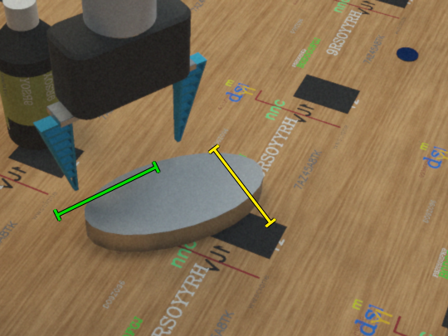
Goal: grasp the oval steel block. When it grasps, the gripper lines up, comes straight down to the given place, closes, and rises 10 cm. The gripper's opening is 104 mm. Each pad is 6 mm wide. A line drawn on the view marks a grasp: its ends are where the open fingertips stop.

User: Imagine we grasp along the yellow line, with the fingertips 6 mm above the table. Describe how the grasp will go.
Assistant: It slips out of the fingers as they lift.
